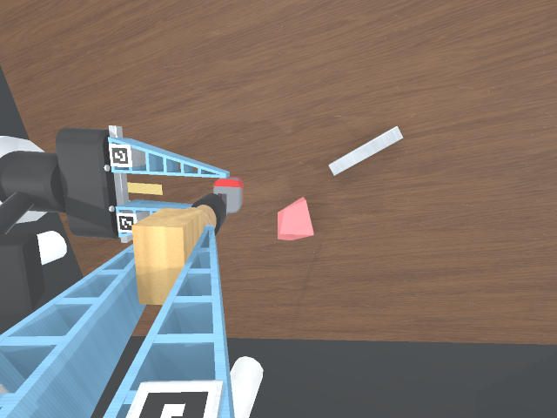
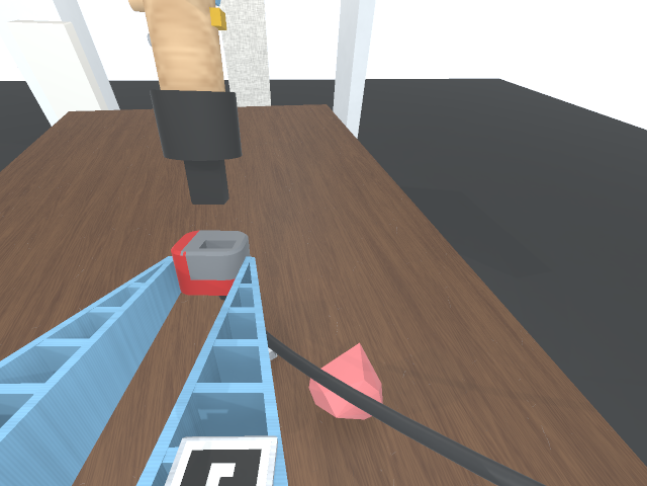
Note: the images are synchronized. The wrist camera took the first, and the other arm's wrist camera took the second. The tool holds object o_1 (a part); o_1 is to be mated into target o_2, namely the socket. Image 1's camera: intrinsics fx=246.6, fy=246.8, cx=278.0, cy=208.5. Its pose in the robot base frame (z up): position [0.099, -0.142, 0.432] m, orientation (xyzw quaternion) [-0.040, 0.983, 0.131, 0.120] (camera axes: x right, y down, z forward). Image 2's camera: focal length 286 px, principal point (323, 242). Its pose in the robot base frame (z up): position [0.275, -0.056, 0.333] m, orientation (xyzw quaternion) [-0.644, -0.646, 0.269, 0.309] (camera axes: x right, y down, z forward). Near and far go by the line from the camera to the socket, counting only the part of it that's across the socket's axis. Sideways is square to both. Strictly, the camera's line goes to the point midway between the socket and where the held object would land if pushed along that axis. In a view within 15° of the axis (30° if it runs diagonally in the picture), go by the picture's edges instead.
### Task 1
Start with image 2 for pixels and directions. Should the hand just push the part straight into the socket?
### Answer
Yes. It's lined up and straight, so push it straight in.
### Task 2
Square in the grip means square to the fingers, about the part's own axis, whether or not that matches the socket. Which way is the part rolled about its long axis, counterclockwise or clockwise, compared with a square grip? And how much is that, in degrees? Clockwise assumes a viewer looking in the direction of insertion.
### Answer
Clockwise, 3°
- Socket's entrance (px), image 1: (222, 201)
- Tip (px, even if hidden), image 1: (217, 206)
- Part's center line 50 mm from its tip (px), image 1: (197, 227)
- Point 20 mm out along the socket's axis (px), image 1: (216, 207)
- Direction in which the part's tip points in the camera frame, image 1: [-0.02, -0.25, 0.97]
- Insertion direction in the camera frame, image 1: [-0.02, -0.25, 0.97]
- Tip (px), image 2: (211, 201)
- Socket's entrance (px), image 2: (218, 244)
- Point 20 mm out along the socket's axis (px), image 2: (210, 195)
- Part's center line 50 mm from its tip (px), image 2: (185, 38)
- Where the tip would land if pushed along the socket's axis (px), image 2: (217, 244)
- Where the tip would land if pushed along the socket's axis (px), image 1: (222, 201)
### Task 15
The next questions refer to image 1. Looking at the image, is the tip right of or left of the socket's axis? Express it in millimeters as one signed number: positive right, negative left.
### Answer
0.2
